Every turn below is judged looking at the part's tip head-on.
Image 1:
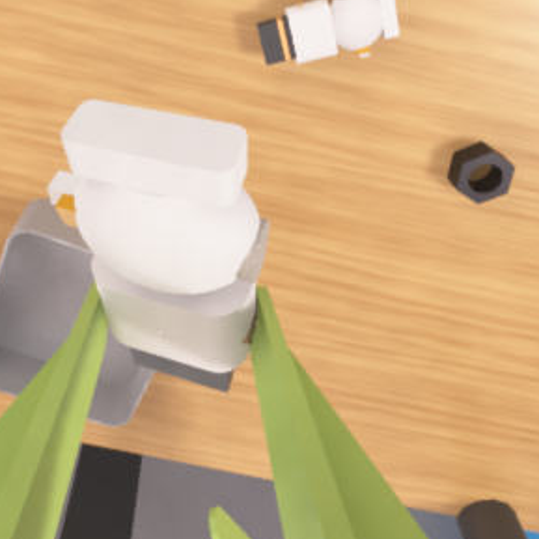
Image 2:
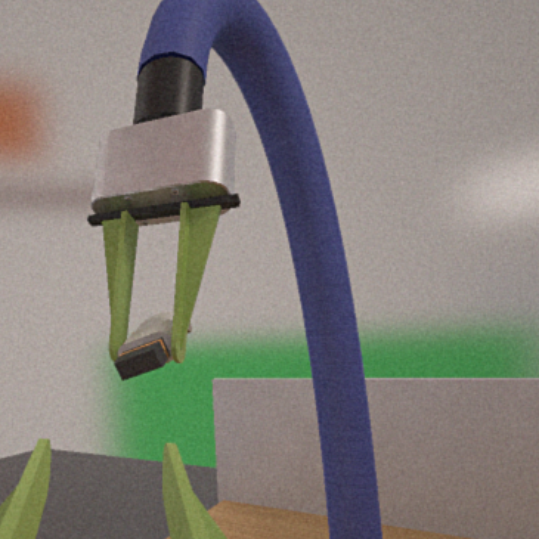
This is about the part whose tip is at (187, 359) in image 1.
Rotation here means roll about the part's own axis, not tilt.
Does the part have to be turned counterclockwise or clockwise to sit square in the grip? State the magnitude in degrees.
18° clockwise
